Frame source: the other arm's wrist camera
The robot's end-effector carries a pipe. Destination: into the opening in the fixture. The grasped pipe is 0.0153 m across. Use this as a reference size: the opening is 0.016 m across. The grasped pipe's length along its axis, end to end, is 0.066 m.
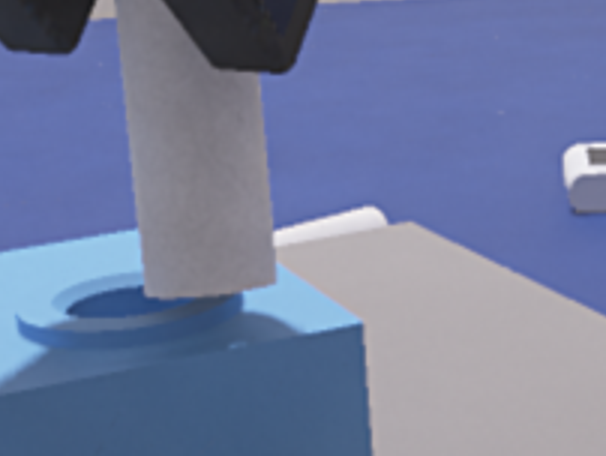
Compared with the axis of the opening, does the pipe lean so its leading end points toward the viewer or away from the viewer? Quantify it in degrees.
Toward, 11°

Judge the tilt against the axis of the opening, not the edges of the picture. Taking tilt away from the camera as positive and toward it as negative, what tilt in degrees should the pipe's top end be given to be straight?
-11°

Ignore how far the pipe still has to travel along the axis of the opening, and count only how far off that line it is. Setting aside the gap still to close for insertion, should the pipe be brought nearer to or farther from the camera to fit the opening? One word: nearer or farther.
farther

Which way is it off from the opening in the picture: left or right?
Right
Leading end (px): (211, 288)
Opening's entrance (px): (129, 293)
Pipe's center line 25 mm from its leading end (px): (190, 67)
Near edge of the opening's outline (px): (129, 313)
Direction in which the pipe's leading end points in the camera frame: [0.09, 0.99, 0.13]
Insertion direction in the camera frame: [0.08, 0.94, 0.32]
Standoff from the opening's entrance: 3 mm
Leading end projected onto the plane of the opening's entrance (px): (214, 309)
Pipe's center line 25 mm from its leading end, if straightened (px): (188, 69)
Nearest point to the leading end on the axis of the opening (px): (126, 273)
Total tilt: 11°
